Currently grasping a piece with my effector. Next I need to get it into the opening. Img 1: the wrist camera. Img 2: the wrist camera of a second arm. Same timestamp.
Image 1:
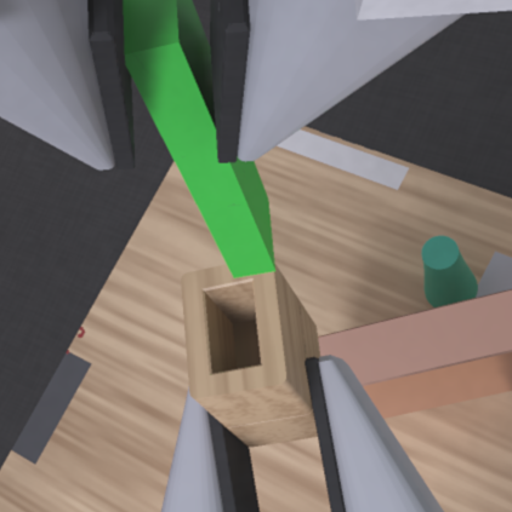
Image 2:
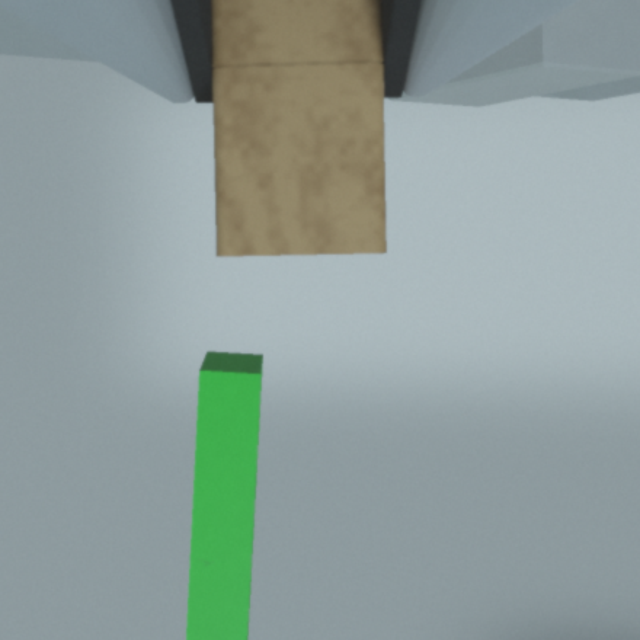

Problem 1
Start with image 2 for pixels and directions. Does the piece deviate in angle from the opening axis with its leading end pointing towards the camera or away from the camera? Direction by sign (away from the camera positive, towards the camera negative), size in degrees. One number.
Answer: -3
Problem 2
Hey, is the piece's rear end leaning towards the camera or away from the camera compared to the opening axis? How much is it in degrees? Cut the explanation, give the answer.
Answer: away, 3 deg
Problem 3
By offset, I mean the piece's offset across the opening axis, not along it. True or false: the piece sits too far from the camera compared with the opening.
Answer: True
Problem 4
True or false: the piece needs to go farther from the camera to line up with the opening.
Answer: False
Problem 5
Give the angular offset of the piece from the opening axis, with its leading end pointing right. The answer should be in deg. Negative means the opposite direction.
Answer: 4
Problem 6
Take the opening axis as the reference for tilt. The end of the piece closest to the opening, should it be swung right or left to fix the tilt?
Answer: It should be swung left.
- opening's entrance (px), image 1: (231, 326)
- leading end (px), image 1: (251, 238)
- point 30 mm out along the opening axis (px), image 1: (150, 232)
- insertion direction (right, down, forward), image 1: [0.37, 0.37, 0.85]
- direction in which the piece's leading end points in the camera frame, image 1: [0.30, 0.43, 0.85]
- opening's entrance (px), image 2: (301, 252)
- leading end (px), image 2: (232, 362)
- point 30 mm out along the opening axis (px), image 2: (308, 608)
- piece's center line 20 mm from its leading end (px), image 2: (221, 579)
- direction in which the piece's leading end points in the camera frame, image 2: [0.05, -1.00, -0.08]
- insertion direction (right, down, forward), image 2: [-0.02, -1.00, -0.02]
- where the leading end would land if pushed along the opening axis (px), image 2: (230, 251)
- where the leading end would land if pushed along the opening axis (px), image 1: (272, 268)
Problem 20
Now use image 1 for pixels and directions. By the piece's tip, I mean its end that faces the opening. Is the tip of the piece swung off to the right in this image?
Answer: No.
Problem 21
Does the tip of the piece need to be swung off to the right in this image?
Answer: Yes.
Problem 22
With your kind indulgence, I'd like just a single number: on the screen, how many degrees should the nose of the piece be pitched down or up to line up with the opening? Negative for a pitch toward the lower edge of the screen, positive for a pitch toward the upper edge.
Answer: +3°
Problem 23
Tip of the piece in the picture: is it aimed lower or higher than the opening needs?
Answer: lower
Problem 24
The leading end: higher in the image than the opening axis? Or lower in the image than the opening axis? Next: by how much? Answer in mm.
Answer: higher, 7.4 mm
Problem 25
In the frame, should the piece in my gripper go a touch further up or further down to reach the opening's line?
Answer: down
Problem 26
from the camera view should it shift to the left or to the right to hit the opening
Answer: to the left
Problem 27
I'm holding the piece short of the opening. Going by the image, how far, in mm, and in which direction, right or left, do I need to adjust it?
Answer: 5.9 mm, left
